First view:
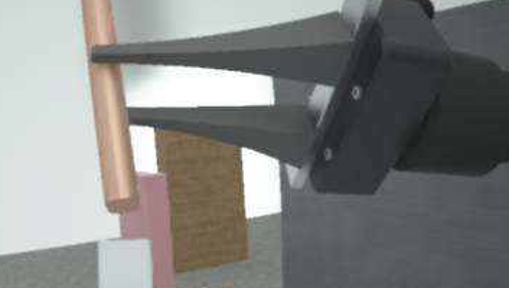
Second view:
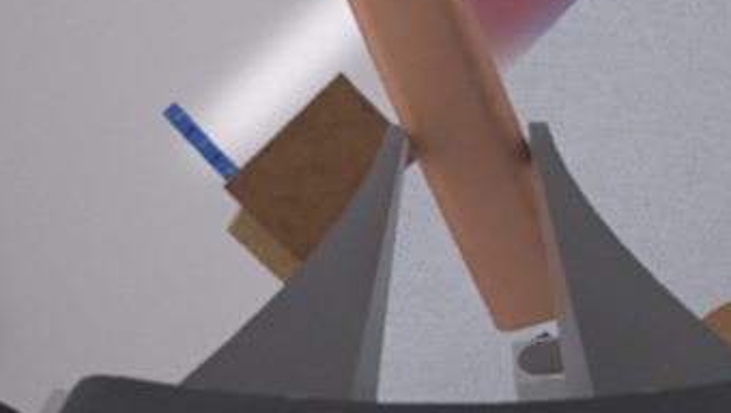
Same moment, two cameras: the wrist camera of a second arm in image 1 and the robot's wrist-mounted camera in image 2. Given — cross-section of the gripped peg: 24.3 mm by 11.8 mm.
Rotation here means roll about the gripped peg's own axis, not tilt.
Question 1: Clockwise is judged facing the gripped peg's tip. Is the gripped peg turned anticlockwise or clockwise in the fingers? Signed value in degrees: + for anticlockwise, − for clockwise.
7
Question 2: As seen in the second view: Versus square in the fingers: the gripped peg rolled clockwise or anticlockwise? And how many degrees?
clockwise, 7°
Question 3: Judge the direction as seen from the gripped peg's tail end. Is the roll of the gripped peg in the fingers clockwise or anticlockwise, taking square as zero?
clockwise
